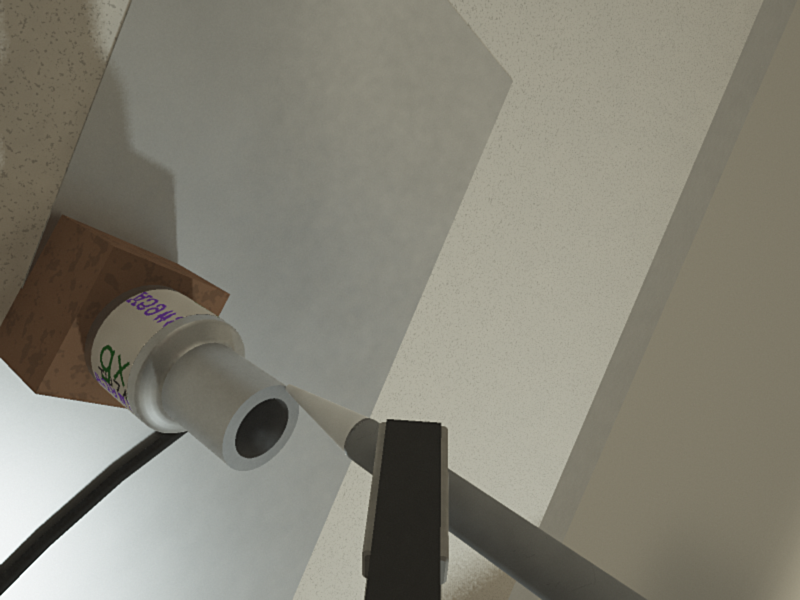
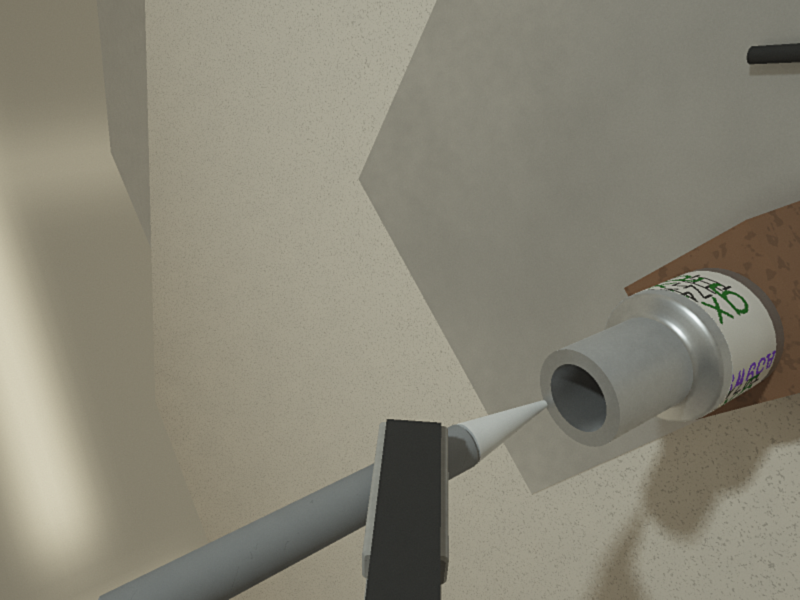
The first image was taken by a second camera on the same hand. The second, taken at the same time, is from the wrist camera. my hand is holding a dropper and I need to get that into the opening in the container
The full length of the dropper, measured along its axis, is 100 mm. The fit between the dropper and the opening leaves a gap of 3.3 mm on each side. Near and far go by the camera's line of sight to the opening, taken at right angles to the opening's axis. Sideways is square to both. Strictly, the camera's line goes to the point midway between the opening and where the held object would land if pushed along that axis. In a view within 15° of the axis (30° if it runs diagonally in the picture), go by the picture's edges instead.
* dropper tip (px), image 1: [288, 387]
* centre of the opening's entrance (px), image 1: [262, 428]
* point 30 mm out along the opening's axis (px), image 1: [350, 494]
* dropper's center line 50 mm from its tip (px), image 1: [448, 499]
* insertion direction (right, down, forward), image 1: [-0.75, -0.36, 0.55]
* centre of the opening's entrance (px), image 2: [577, 398]
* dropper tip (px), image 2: [544, 403]
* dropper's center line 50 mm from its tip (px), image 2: [369, 493]
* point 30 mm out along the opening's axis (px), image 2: [475, 448]
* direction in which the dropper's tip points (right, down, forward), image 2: [0.82, -0.27, 0.51]
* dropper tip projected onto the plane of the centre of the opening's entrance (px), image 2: [544, 403]
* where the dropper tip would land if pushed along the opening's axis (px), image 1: [288, 387]
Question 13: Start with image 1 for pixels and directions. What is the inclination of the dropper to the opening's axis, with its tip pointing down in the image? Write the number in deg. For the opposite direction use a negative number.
-1
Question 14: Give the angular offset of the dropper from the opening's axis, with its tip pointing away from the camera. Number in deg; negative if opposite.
1
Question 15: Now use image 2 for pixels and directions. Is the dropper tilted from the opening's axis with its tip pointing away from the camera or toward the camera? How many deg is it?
away, 1 degree
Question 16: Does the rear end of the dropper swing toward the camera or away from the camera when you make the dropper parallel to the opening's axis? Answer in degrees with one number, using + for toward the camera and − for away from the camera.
-1
